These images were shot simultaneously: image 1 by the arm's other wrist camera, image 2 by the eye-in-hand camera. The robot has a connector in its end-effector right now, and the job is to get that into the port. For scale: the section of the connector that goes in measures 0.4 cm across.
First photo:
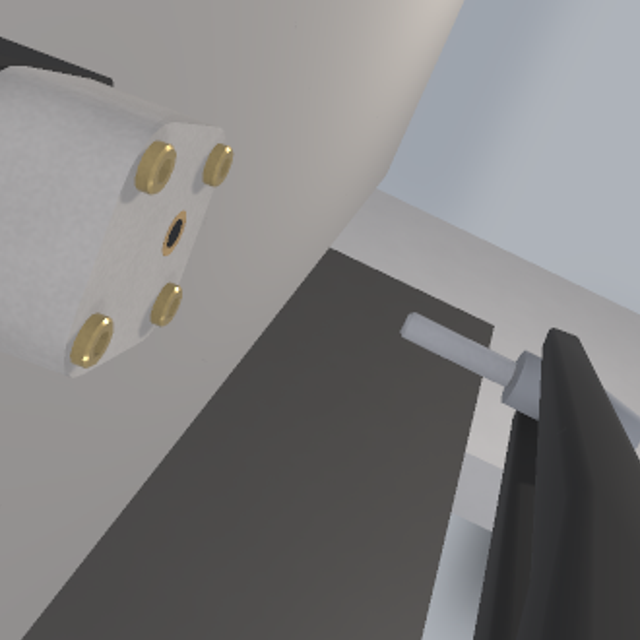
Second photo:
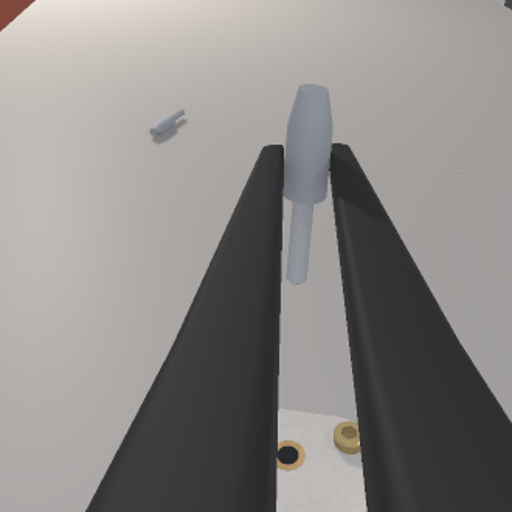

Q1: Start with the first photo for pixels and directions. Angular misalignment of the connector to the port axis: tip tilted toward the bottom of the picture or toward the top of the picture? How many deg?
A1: 6° up

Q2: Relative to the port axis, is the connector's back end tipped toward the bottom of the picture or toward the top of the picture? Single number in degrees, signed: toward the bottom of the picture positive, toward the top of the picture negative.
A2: 6

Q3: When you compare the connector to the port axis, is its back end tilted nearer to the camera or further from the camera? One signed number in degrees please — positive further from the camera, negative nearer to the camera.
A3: 3

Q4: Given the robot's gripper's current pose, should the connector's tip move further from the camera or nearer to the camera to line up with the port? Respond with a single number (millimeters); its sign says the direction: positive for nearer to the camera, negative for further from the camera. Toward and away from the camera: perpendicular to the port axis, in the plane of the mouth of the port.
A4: 5.8

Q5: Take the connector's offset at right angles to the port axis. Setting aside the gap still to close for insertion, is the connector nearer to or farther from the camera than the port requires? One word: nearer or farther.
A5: farther
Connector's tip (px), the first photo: [404, 322]
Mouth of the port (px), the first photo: [174, 233]
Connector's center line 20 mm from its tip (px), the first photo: [526, 382]
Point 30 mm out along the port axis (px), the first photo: [377, 308]
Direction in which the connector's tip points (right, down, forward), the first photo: [-0.89, -0.45, -0.05]
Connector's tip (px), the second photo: [296, 280]
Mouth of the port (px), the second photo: [287, 455]
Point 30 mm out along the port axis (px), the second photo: [282, 317]
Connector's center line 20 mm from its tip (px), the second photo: [304, 183]
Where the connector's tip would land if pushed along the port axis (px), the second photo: [301, 433]
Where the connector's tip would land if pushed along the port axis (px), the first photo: [183, 241]
